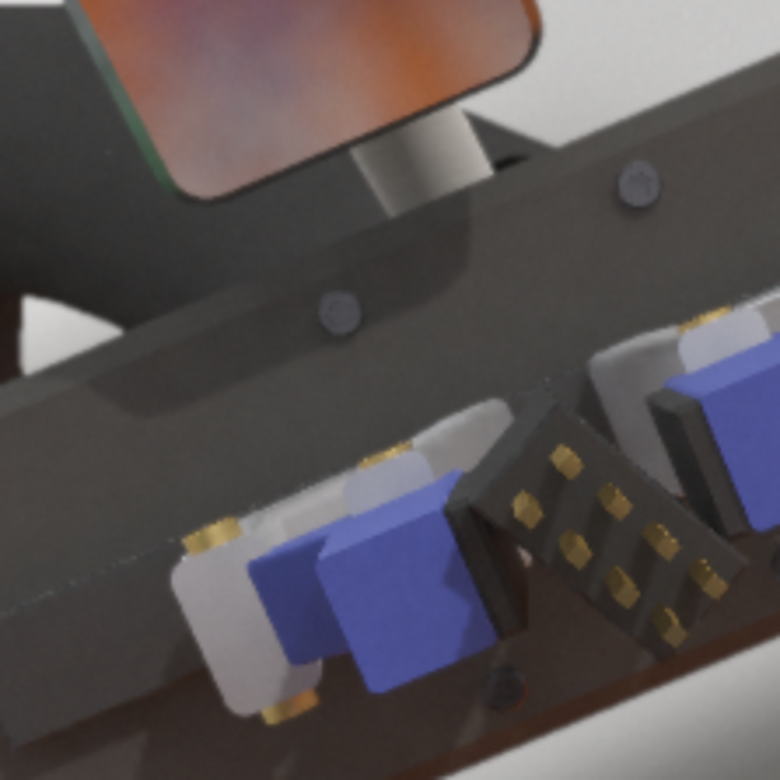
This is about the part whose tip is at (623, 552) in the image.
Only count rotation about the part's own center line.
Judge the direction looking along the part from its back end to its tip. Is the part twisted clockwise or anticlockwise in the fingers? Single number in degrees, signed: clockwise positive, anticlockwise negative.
+27
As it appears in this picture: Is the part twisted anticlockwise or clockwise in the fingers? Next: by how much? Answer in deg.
anticlockwise, 27°
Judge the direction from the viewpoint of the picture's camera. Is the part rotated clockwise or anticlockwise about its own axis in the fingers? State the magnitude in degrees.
anticlockwise, 27°
